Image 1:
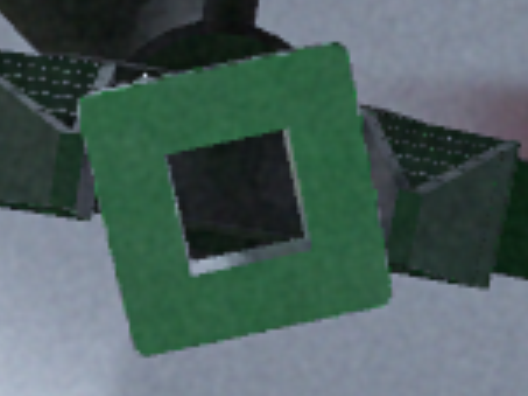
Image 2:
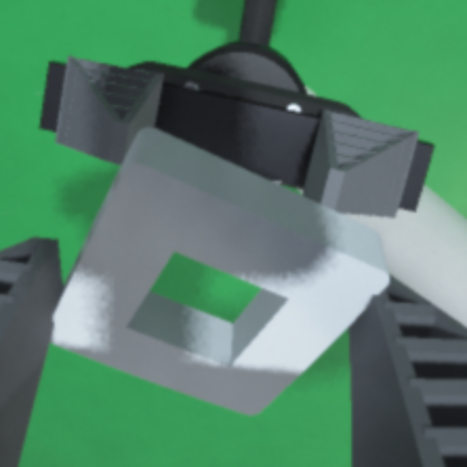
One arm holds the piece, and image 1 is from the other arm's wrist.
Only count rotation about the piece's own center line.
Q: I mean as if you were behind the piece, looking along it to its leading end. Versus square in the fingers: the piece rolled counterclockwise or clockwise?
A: Clockwise
